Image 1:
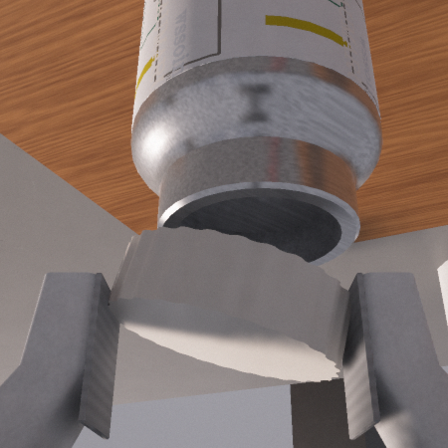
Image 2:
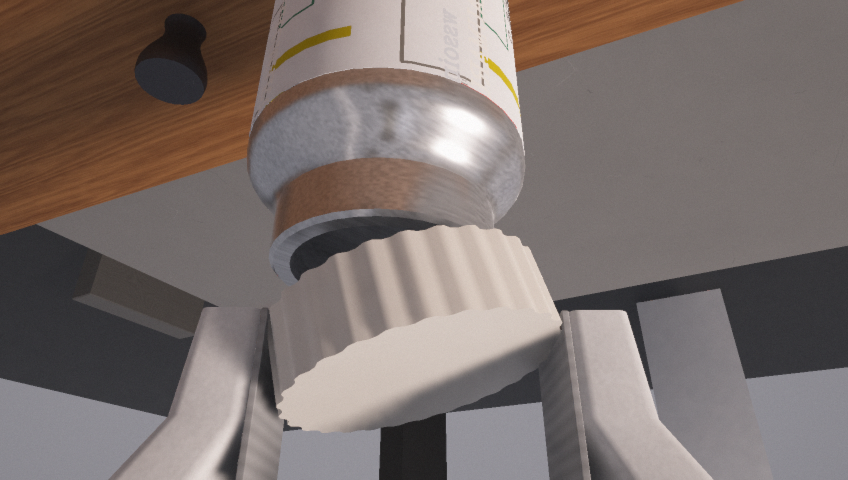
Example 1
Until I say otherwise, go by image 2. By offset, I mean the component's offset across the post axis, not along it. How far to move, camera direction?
3.6 mm away from the camera.
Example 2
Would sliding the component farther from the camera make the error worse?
No
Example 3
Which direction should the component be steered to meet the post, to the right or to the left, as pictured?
It should be steered to the left.
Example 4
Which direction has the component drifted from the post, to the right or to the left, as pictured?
It has drifted to the right.
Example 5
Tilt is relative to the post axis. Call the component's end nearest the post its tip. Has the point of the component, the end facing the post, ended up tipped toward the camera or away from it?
Away from it
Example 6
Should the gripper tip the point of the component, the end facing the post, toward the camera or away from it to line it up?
Toward the camera
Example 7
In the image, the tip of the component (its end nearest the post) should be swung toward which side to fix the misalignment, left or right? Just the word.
right
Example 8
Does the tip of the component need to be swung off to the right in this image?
Yes.
